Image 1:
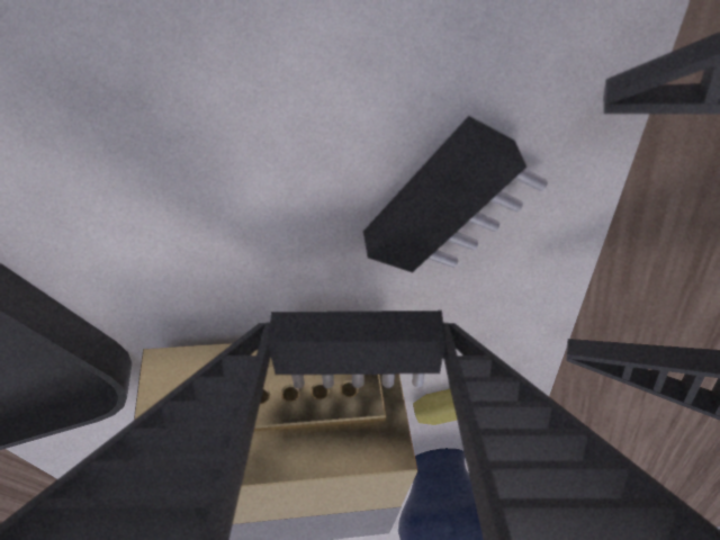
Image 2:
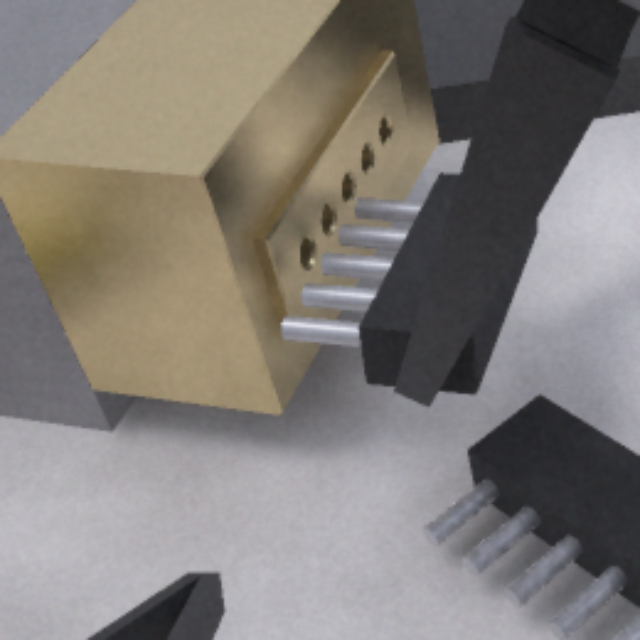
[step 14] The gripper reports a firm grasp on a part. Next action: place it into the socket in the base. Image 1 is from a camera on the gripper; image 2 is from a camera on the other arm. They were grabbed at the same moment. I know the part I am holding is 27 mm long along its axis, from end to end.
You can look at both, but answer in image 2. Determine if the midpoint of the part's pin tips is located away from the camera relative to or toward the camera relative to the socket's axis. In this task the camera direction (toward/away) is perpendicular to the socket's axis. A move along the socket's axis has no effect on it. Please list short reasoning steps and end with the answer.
Image 2: leading end at [324, 263], socket at [349, 188]
Image 1: leading end at [358, 382], socket at [290, 393]
Let g be the gap along the axis, d the offset away from image 2's camera, and s the offset downward in image 2
s ≈ 11.2 mm
In image 2 it looks -2.8 mm out along the axis: 0.91 g + 0.41 d - 0.01 s = -2.8
In image 1 it looks 18.2 mm across the axis (right is positive): -0.79 d + 0.61 s = 18.2
Solving: g = 3.5 mm, d = -14.4 mm
Answer: toward

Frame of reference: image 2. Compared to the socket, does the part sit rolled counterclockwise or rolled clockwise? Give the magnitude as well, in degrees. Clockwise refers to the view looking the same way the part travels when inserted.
clockwise, 7 degrees

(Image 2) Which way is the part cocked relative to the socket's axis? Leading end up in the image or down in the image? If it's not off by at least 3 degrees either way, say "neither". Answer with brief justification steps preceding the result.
Leading end at [324, 263]
20 mm back along its center line: [462, 275]
If it were straight, that would be at [458, 277]
The difference has a component of 2.0 px up in the image
At about 7.29 px/mm, that's 2.0 / 7.29 = 0.3 mm
Its tail end leans asin(0.3 / 20) = 1° that way, so its leading end points down in the image
Answer: neither

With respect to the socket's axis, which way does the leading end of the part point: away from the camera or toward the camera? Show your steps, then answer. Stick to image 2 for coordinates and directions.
Leading end at [324, 263]
20 mm back along its center line: [462, 275]
If it were straight, that would be at [458, 277]
The difference has a component of 4.6 px away from the camera
At about 2.38 px/mm, that's 4.6 / 2.38 = 1.9 mm
Its tail end leans asin(1.9 / 20) = 5° that way, so its leading end points toward the camera
Answer: toward
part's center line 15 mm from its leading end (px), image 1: [357, 352]
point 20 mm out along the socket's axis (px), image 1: [289, 356]
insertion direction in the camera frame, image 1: [-0.08, 0.63, 0.78]
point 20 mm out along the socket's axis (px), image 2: [474, 199]
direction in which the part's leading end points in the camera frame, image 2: [-0.98, -0.10, 0.14]
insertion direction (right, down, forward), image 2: [-0.96, -0.13, 0.23]
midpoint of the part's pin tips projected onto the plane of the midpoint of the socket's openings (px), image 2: [301, 261]
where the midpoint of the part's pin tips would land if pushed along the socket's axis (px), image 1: [357, 388]

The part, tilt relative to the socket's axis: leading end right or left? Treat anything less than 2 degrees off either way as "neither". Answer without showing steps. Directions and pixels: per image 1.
right

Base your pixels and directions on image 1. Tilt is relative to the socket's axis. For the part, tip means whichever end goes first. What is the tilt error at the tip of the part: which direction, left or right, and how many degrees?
Right, 5°

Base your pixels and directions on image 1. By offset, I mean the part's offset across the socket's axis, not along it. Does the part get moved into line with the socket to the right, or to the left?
left

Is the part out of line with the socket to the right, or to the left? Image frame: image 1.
right
